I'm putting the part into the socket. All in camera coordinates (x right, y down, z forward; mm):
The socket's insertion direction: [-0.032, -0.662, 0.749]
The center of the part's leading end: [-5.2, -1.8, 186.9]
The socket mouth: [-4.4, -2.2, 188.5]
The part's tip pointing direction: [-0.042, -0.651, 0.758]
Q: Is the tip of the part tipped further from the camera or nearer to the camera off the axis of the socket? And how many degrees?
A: Further, 1°
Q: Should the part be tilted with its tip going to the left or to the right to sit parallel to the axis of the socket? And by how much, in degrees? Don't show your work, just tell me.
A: Right, 1°
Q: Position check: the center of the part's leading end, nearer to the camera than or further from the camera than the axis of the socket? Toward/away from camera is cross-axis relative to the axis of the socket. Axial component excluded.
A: Nearer
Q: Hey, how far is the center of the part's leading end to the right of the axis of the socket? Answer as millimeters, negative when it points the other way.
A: -0.8
